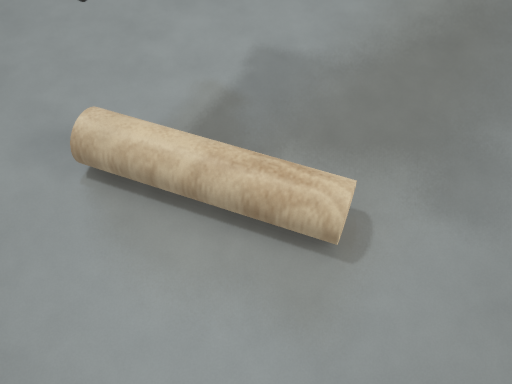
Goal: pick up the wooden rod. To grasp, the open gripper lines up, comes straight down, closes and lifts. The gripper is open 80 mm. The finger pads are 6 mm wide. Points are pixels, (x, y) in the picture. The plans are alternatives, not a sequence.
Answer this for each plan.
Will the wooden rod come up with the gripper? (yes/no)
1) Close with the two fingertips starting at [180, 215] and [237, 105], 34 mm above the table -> no
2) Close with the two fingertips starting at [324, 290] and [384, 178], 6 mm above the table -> no
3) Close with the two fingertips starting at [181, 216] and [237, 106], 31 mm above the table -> no
